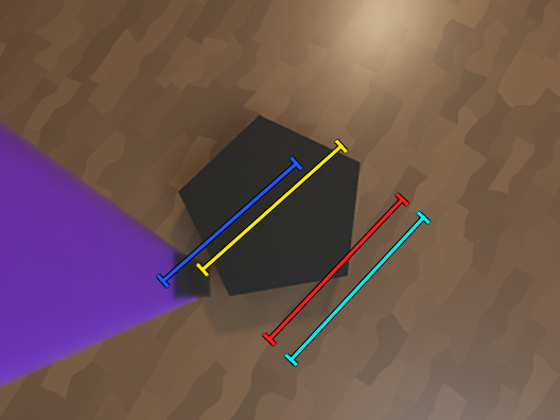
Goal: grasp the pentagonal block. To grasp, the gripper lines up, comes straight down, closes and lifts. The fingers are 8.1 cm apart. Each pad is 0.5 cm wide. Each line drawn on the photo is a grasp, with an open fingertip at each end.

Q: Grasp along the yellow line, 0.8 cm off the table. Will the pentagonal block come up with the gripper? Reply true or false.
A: true
